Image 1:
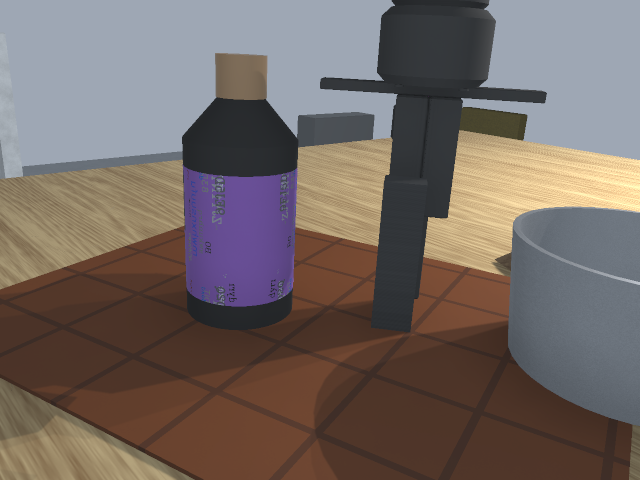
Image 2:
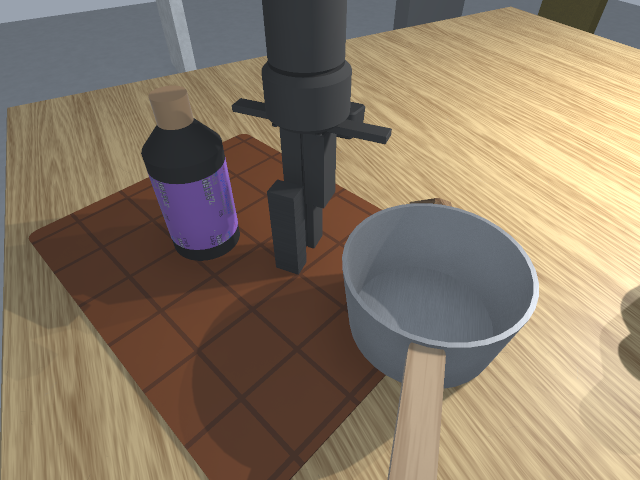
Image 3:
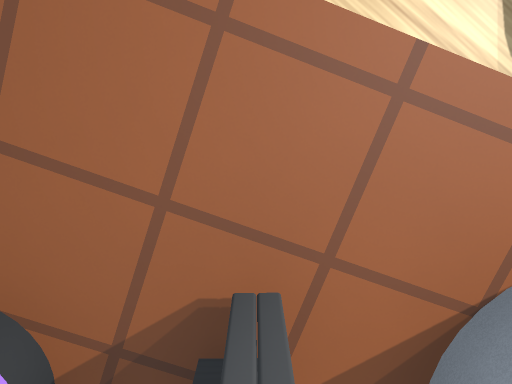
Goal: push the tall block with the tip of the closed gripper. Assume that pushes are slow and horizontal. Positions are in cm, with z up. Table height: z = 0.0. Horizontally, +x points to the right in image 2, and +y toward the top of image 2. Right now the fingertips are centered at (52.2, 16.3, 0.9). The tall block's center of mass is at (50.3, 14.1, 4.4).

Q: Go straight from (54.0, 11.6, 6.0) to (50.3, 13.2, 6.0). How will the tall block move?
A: It starts to tip over.
